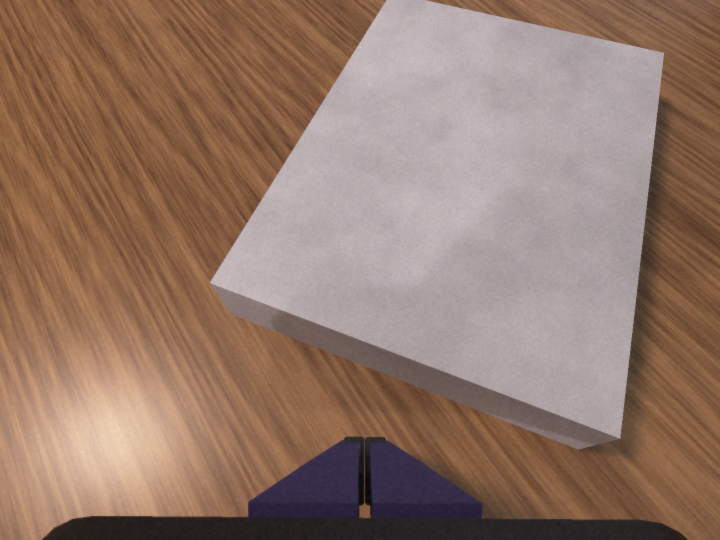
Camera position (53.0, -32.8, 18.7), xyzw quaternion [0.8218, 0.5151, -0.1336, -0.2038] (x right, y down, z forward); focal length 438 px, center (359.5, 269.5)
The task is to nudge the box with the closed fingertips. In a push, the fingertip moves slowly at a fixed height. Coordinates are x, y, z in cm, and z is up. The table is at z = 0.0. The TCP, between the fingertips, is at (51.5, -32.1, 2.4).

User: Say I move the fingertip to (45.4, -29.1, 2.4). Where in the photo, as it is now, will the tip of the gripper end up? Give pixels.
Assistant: (366, 276)

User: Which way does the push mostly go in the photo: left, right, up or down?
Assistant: up

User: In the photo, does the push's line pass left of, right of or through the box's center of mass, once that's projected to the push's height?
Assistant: Left of it

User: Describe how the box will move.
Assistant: It slides, and turns clockwise by about 5° (seen from above).
